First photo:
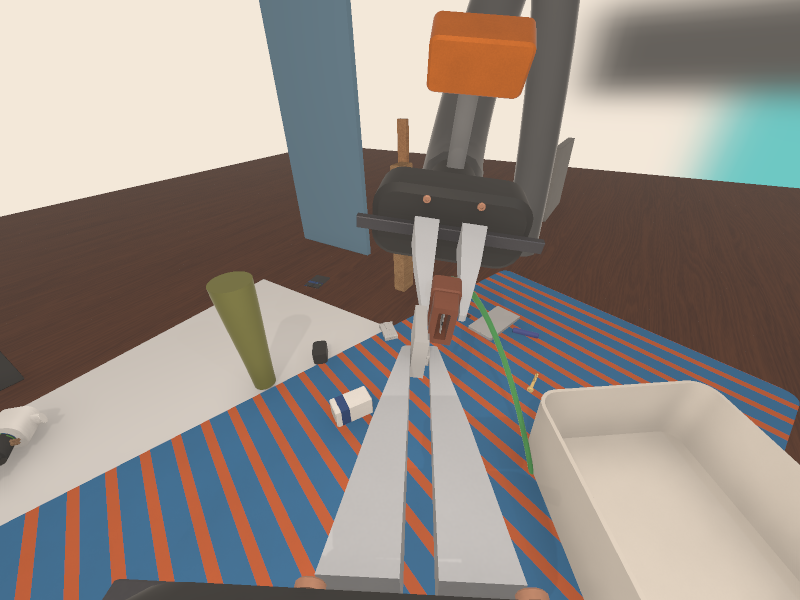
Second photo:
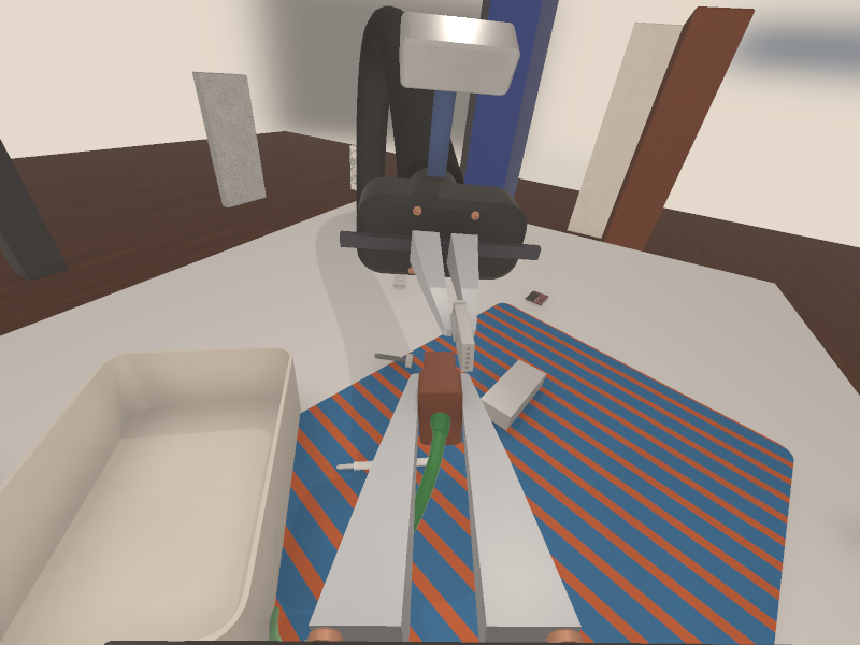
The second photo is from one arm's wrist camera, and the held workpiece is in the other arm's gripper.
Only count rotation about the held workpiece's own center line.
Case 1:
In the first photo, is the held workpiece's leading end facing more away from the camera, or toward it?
away

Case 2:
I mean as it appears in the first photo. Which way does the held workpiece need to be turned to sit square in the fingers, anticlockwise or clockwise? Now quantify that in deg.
anticlockwise, 8°

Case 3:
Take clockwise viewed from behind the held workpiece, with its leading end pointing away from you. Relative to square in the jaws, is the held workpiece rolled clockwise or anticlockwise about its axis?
clockwise

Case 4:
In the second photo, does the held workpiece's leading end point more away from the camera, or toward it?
toward

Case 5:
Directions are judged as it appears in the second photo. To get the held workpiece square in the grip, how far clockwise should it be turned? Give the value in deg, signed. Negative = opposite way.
+8
